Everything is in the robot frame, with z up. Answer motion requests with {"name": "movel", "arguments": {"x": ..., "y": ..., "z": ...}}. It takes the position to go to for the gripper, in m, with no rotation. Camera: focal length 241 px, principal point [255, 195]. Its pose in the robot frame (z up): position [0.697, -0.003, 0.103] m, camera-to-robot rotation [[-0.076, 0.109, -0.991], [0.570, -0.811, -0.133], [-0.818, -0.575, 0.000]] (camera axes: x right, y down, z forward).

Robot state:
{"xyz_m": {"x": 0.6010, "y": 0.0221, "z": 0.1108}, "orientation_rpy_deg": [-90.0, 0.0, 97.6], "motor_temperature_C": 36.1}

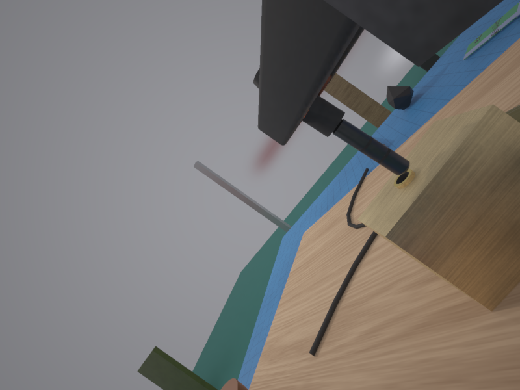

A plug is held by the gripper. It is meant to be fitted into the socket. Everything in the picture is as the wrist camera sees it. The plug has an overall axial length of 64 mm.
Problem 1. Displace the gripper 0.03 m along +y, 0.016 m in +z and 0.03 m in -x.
{"name": "movel", "arguments": {"x": 0.5710, "y": 0.0521, "z": 0.1268}}
